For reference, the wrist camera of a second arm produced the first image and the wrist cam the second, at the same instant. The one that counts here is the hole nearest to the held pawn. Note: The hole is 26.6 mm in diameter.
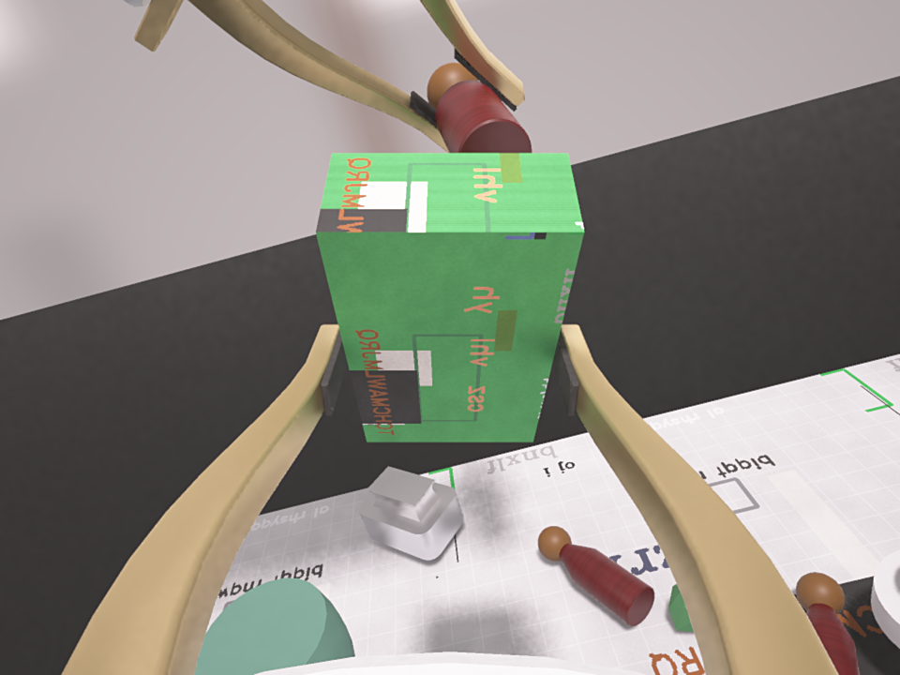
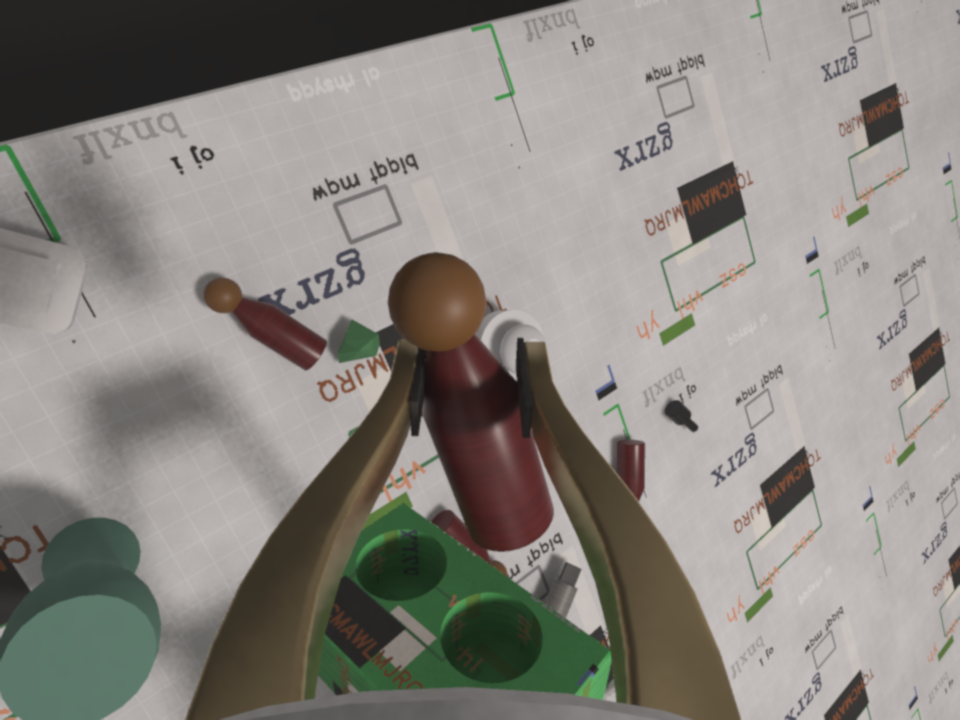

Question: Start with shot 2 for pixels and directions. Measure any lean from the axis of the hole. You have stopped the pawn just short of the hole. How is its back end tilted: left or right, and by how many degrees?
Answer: Left, 17°

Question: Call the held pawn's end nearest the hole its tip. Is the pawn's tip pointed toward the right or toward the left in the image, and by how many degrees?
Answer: Toward the right, 17°

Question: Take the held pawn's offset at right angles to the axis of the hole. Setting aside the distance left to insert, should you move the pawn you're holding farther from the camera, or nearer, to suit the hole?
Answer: Nearer

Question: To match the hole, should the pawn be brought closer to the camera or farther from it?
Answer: Closer

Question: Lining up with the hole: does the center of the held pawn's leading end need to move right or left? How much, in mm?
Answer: 3.2 mm left

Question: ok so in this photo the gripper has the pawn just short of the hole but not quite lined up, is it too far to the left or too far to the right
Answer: too far to the right
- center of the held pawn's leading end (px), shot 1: (495, 158)
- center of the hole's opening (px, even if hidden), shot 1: (475, 245)
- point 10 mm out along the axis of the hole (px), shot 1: (474, 217)
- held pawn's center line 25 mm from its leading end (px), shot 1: (475, 126)
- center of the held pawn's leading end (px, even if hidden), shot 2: (510, 518)
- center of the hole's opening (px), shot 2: (491, 634)
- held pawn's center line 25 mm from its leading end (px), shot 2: (483, 436)
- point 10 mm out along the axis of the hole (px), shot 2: (492, 609)
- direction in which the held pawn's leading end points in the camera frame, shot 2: [0.27, 0.84, 0.48]
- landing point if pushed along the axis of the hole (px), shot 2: (504, 616)
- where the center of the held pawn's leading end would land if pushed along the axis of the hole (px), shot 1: (502, 248)
